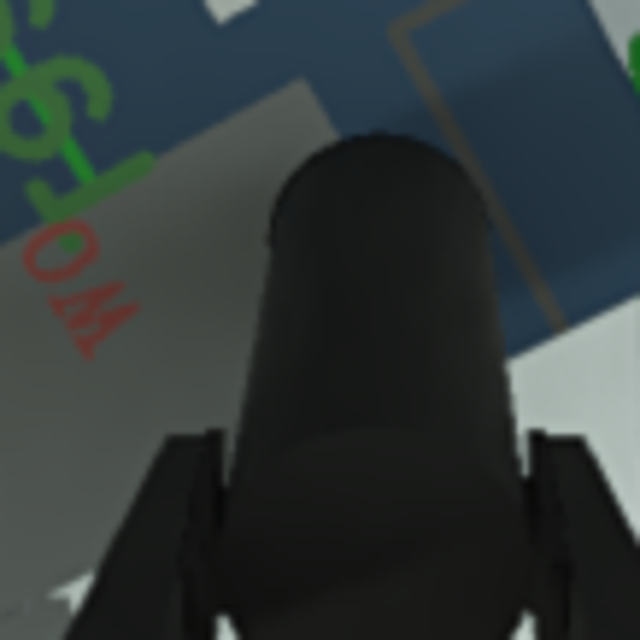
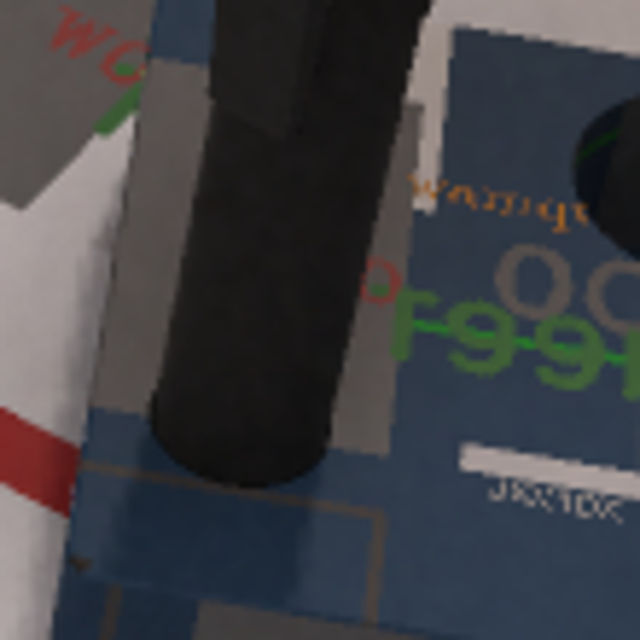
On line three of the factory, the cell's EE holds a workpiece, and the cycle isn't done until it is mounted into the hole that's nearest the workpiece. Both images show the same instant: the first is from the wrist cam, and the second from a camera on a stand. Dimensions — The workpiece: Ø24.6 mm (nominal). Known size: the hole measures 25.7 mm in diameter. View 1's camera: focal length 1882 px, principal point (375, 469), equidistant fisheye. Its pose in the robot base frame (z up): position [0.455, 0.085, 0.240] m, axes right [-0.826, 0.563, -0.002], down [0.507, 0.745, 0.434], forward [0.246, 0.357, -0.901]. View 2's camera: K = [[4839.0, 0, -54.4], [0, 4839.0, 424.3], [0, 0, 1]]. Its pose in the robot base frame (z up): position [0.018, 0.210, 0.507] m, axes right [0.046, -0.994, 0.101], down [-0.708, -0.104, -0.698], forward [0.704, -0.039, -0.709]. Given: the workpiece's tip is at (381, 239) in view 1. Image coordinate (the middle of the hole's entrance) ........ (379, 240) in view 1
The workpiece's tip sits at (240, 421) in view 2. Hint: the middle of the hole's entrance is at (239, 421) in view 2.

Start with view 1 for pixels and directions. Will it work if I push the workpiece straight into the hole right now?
Yes. It's lined up and straight, so slide it straight in.
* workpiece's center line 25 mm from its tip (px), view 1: (380, 317)
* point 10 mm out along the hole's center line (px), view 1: (379, 269)
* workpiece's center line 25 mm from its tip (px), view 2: (267, 292)
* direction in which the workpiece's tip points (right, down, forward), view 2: [-0.11, 0.70, 0.70]
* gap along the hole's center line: 0.2 mm
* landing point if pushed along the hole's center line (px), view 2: (239, 423)
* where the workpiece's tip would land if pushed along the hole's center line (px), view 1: (381, 238)
